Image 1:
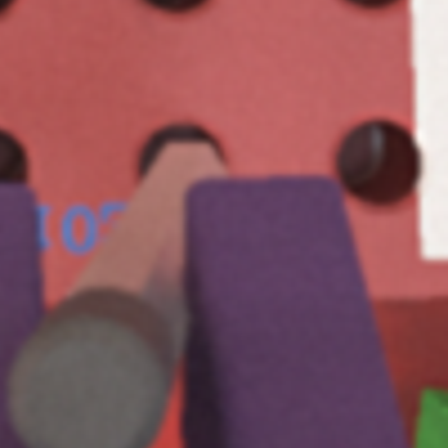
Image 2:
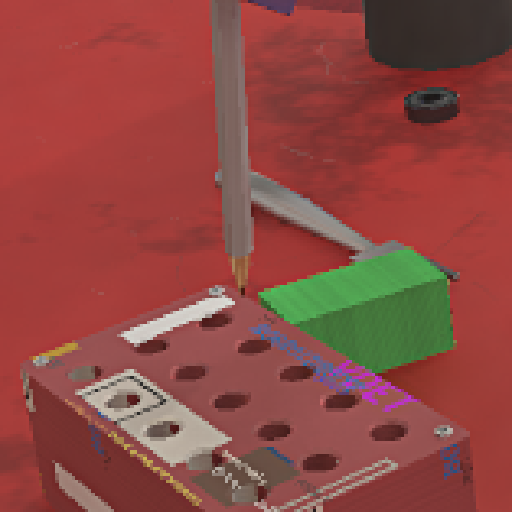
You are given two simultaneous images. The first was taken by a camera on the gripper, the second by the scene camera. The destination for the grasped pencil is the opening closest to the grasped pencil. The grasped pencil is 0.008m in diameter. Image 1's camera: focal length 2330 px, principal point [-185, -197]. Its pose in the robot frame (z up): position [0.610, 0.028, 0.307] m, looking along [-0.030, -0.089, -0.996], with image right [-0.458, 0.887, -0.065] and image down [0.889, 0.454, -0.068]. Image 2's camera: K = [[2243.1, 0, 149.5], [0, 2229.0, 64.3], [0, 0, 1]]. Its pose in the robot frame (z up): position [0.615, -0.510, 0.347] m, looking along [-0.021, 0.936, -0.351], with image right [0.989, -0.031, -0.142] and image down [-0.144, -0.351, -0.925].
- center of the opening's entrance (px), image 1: [183, 166]
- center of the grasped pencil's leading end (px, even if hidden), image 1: [196, 164]
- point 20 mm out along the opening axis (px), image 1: [201, 183]
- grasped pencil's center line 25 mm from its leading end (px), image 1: [184, 189]
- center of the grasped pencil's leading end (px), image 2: [241, 296]
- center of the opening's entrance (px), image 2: [253, 344]
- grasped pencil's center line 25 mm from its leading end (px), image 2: [237, 221]
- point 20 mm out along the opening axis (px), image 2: [244, 282]
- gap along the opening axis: 16.1 mm
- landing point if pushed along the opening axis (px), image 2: [249, 346]
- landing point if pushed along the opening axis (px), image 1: [182, 152]
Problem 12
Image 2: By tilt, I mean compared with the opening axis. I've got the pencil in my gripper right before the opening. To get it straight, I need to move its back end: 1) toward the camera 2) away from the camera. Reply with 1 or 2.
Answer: 2
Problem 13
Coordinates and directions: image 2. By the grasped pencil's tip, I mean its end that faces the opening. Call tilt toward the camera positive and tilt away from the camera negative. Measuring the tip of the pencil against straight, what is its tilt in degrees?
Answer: -7°
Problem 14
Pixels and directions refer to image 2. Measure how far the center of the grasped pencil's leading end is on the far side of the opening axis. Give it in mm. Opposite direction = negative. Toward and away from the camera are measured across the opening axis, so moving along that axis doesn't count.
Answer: -0.8
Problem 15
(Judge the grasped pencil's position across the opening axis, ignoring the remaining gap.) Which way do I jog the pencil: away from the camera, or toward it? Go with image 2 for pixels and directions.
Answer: away
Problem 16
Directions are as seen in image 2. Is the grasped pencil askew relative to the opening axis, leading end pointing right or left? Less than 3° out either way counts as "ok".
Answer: left
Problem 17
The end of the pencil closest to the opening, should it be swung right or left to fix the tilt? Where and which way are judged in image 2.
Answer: It should be swung right.
